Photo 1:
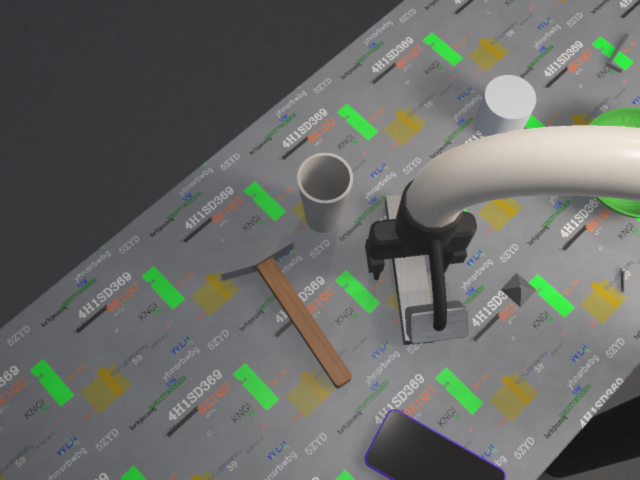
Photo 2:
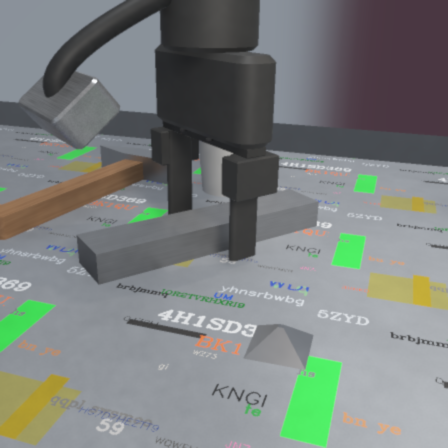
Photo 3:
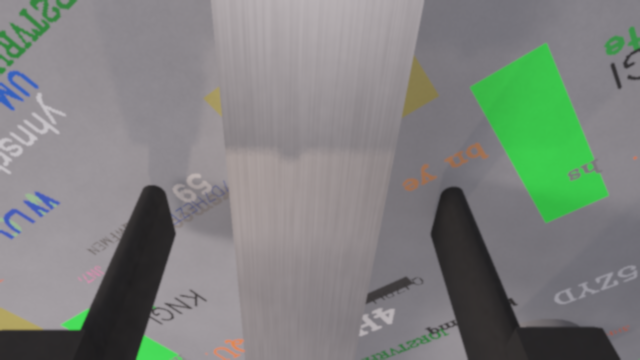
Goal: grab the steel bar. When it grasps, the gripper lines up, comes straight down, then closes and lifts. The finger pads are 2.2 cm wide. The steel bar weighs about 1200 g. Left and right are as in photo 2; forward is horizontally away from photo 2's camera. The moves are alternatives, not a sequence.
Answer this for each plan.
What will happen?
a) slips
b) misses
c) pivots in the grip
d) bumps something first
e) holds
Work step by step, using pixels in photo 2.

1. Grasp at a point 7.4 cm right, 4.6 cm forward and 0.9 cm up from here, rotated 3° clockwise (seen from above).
Open fingertips: (271, 191) and (331, 220)
Their height above the table: 1.5 cm
Way in: clear.
The fingers overlap it by 0.7 cm from their tips.
Width at the pads: 3.6 cm
Once gripped, the pads press on it head-on.
Weight: about 1200 g
Center of mass: (208, 229), 8.7 cm horizontally from the middle of where it's gripped
That's more twist than the pads can resist.
Answer: c

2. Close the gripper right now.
Open fingertips: (182, 220) and (239, 255)
Their height above the table: 0.5 cm
Way in: clear.
The fingers overlap it by 1.6 cm from their tips.
Width at the pads: 3.6 cm
Once gripped, the pads press on it head-on.
Weight: about 1200 g
Center of mass: (208, 229), 0.1 cm horizontally from the middle of where it's gripped
The pads can hold that.
Answer: e
